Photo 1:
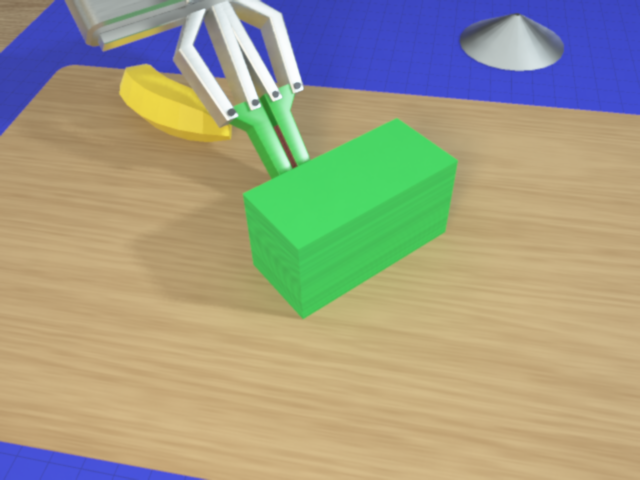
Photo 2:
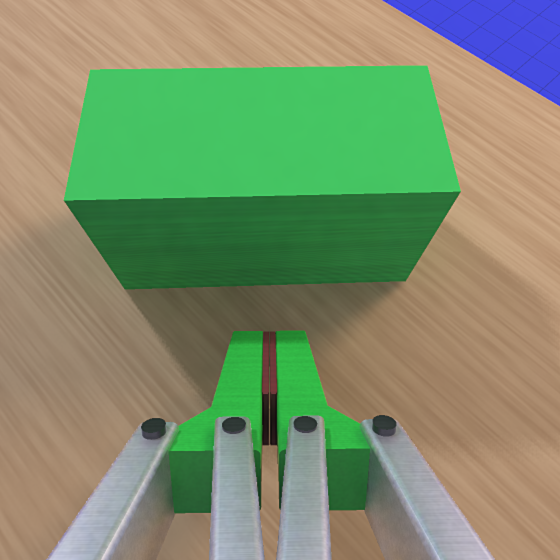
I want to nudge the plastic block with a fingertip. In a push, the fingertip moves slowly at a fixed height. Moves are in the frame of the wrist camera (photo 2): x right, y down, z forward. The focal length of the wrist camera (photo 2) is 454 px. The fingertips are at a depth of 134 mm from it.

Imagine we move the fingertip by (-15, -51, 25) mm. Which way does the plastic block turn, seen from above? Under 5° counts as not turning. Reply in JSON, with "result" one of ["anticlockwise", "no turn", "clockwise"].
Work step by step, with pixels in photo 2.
The push goes from (269, 353) to (226, 194).
In photo 2, it goes mostly up.
The center of mass is at (264, 186). Projected to the push's height, it's at (264, 206).
The push's line passes left of the center of mass.
Pushing up, left of the center of mass, turns it clockwise.
Answer: {"result": "clockwise"}
